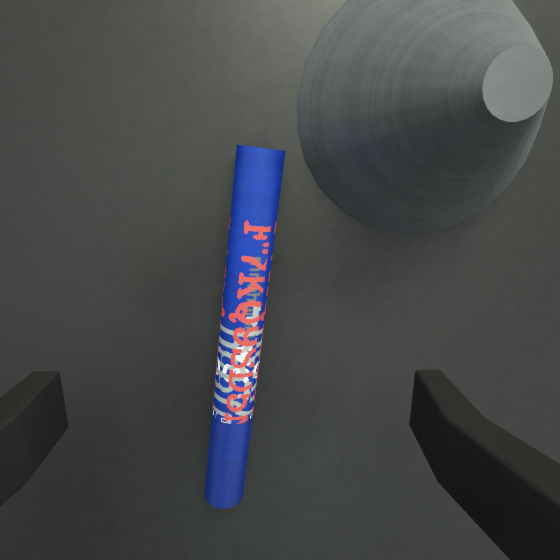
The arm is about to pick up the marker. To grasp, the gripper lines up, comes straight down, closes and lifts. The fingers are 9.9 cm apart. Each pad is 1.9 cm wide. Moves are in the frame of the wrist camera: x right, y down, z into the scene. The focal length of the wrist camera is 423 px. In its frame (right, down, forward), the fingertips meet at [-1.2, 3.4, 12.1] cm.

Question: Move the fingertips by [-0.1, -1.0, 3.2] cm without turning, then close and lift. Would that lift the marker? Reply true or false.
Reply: false
